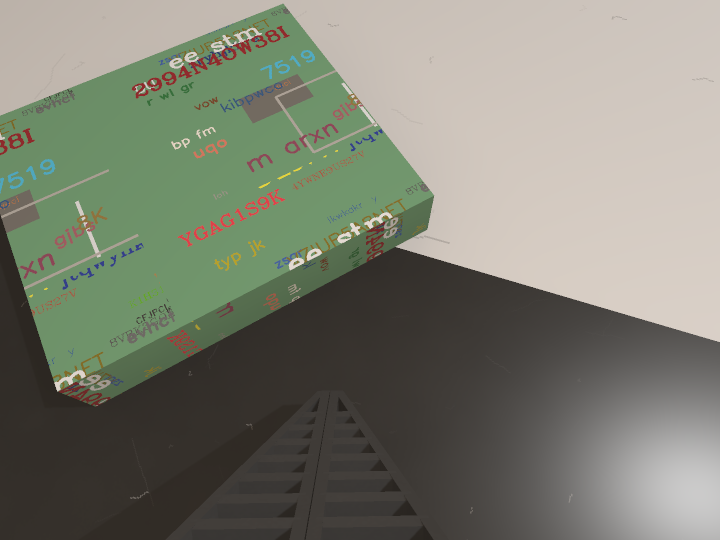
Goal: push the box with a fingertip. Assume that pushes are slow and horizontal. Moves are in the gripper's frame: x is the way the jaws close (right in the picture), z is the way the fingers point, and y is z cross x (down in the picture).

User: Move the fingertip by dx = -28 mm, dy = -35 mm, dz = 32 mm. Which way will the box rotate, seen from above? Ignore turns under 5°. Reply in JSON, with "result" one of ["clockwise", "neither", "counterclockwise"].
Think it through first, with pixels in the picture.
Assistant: The push goes from [331, 405] to [244, 253].
In the picture, it goes mostly up.
The center of mass is at [201, 178]. Projected to the push's height, it's at [198, 170].
The push's line passes through the center of mass.
Pushing up, through the center of mass, slides it with almost no turn.
Answer: {"result": "neither"}

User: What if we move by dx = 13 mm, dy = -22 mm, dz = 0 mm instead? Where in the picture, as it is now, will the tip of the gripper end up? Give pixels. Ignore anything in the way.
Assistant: [379, 330]

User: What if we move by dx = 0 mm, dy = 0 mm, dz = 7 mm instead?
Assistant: [332, 391]

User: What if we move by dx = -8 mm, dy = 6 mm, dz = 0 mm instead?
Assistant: [302, 425]
